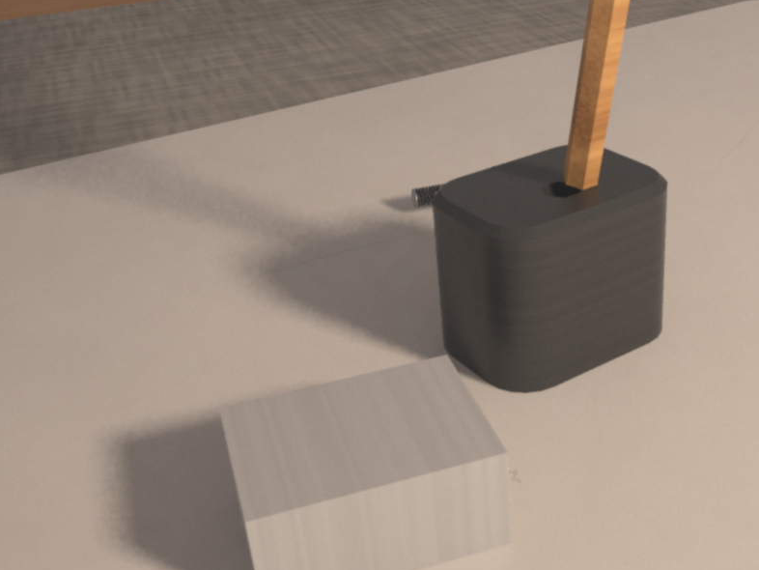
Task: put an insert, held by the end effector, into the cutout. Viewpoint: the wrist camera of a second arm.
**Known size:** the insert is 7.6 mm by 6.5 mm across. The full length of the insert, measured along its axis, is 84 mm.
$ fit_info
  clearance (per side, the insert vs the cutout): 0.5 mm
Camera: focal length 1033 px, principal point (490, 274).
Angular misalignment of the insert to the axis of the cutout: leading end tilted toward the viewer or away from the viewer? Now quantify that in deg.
Away, 11 deg
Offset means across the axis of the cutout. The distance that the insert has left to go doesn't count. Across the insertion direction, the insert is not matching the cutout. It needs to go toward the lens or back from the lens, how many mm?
Toward the lens, 3.0 mm.
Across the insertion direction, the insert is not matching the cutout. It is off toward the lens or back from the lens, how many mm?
Back from the lens, 3.0 mm.
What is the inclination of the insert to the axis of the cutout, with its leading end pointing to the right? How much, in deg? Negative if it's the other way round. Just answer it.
-8
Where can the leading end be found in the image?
(580, 179)
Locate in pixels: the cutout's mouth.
(561, 189)
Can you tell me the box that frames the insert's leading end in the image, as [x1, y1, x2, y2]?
[563, 169, 596, 189]
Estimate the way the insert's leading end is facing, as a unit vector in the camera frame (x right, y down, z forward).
[-0.08, 0.77, 0.63]
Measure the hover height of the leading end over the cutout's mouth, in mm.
0.9 mm
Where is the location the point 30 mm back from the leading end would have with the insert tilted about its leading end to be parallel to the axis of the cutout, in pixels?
(579, 36)
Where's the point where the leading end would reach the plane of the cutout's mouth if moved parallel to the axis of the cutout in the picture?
(580, 183)
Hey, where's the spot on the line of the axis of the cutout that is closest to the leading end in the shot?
(561, 185)
